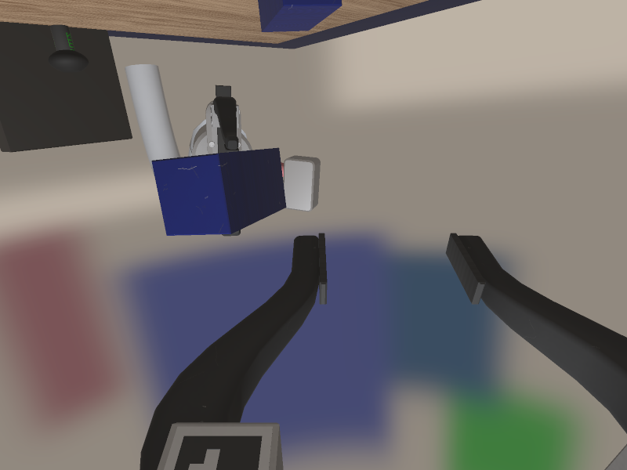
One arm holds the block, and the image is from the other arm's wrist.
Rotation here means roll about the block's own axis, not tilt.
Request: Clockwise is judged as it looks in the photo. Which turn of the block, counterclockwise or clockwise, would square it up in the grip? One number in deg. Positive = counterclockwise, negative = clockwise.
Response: -10.9
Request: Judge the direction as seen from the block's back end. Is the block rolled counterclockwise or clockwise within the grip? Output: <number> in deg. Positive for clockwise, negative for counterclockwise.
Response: 10.9
